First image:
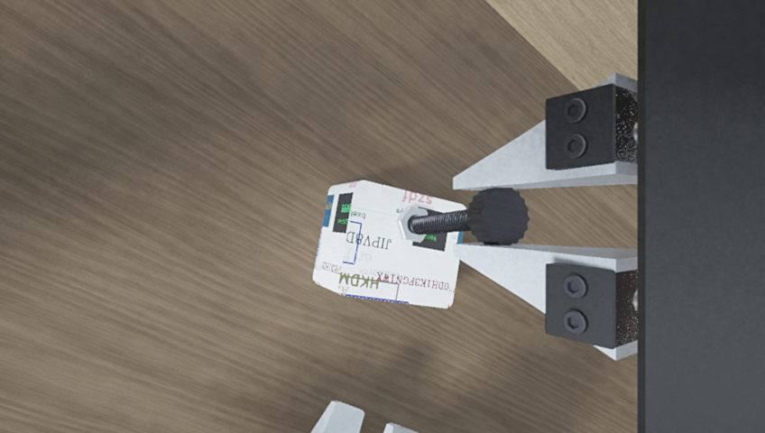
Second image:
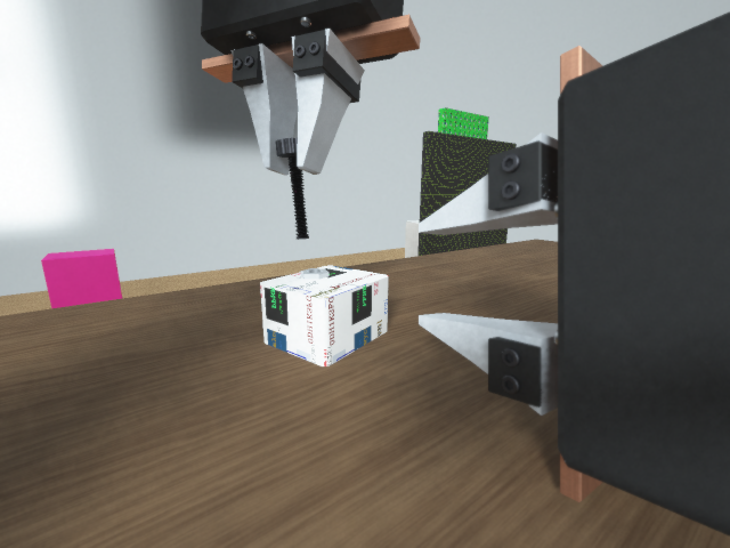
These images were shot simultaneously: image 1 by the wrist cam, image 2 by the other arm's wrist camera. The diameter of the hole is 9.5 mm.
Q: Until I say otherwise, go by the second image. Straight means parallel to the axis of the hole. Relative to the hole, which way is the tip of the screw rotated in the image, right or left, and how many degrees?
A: Right, 3 degrees
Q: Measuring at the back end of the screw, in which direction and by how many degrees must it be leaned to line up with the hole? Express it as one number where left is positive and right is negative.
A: -3°
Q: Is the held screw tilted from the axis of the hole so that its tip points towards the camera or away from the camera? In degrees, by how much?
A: 3° towards
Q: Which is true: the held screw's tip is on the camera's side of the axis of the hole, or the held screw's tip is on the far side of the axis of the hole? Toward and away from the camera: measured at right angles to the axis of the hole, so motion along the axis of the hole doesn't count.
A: camera's side
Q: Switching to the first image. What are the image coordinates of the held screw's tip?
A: (418, 225)
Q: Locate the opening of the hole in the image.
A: (415, 224)
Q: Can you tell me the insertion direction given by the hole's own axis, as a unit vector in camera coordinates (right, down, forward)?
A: [-0.43, 0.00, 0.90]
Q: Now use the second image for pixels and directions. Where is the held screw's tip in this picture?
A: (302, 238)
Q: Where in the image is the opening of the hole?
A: (314, 271)
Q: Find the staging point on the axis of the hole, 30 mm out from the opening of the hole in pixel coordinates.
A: (313, 223)
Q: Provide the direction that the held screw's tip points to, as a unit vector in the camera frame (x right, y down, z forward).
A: [0.06, 0.98, 0.20]
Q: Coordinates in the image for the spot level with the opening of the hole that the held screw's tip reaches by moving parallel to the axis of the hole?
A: (304, 275)
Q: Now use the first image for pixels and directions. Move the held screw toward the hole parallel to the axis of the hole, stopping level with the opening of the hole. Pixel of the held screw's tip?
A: (394, 224)
